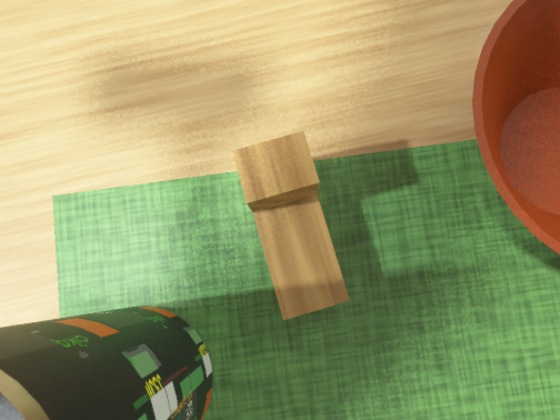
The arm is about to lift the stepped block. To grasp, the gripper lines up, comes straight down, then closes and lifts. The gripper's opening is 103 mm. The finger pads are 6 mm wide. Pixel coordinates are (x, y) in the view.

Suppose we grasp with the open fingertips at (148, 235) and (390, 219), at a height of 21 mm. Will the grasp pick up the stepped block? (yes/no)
no
